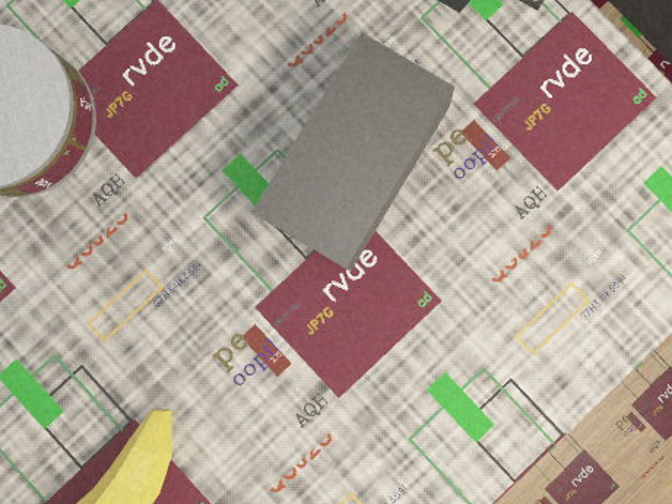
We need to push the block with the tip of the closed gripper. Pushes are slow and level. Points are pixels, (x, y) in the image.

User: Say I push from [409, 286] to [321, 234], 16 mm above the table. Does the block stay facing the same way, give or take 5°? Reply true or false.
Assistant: false
